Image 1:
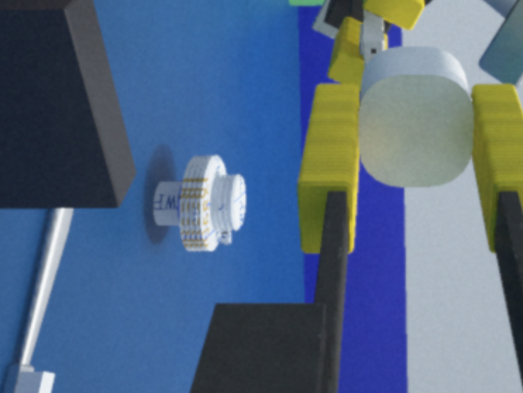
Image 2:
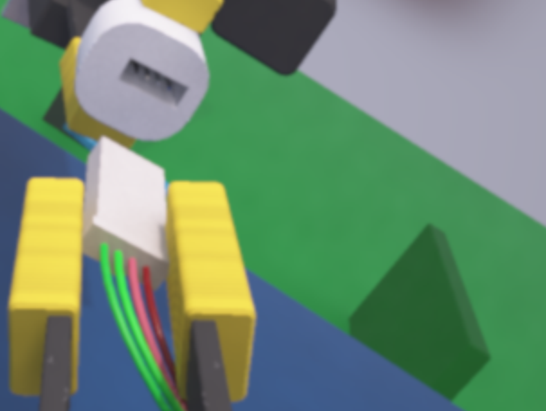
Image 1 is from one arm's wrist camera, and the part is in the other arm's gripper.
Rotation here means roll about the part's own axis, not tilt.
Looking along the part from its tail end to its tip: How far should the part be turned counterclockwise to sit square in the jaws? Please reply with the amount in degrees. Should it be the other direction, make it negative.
29.7

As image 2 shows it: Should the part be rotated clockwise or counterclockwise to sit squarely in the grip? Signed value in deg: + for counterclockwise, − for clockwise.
29.7

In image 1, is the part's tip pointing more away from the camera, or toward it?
Toward

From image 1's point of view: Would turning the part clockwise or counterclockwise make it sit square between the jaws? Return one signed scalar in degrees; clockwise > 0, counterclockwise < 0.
29.7

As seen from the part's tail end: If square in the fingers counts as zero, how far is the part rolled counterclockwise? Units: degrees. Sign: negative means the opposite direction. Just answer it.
-29.7
